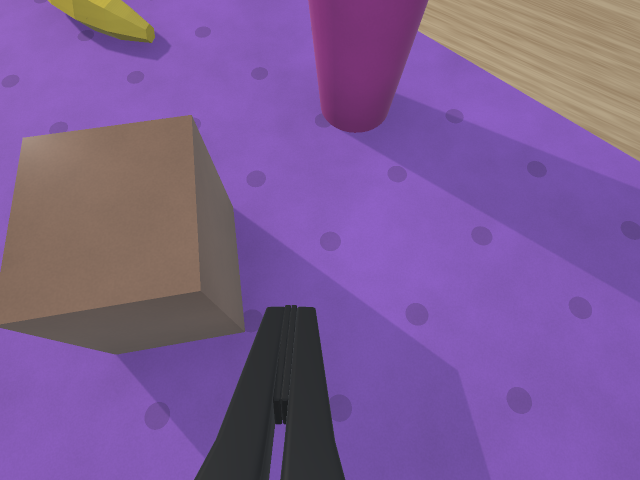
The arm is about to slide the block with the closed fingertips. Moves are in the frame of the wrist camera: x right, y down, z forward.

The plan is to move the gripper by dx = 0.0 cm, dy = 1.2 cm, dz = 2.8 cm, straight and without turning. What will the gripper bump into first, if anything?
Nothing
